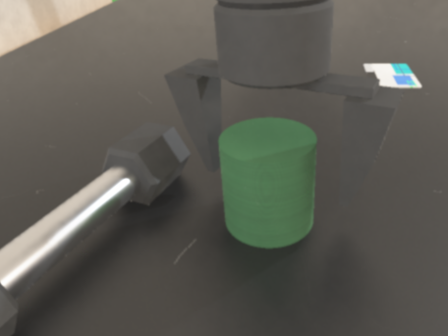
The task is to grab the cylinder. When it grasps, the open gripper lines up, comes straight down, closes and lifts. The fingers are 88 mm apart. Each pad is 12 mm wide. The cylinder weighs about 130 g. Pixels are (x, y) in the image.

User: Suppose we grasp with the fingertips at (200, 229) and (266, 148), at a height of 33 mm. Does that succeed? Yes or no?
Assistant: Yes
